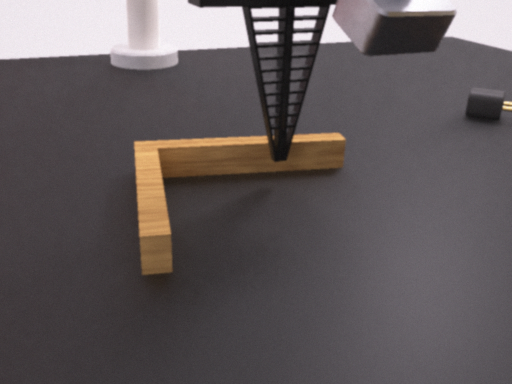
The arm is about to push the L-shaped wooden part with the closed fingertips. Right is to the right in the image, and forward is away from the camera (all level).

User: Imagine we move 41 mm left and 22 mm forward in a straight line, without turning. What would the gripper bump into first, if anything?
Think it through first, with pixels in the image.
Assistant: Path of the gripper's tip: [279, 160] to [223, 148]
Height above the table: 18 mm to 18 mm
After 26 mm, a finger hits the L-shaped wooden part at [253, 143].
Answer: The L-shaped wooden part
